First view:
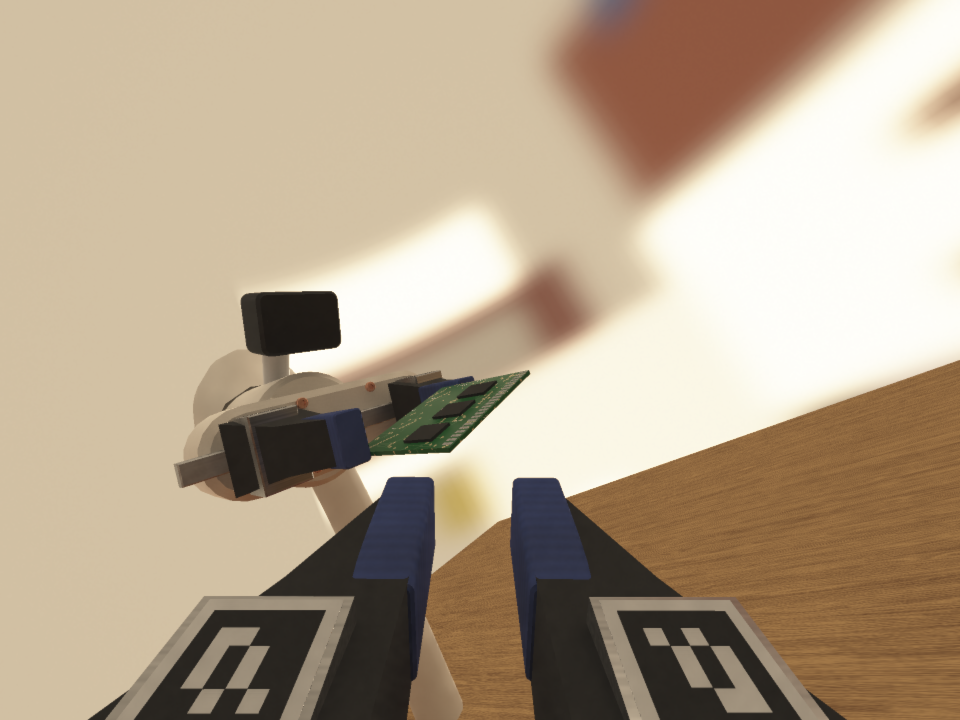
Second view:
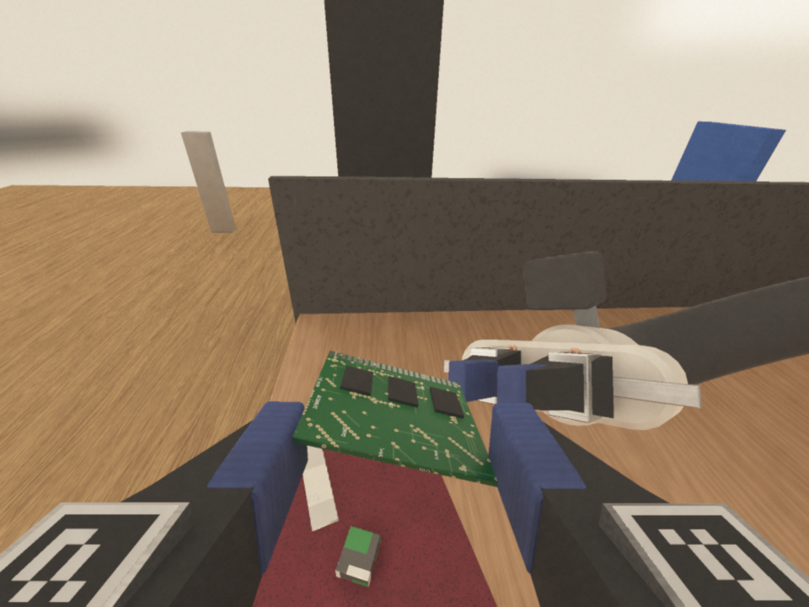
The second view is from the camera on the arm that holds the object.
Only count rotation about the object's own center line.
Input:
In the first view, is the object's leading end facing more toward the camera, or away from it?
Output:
toward
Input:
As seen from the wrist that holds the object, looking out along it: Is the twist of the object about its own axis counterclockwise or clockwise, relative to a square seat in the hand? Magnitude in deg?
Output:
clockwise, 16°
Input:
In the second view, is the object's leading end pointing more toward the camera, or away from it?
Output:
away
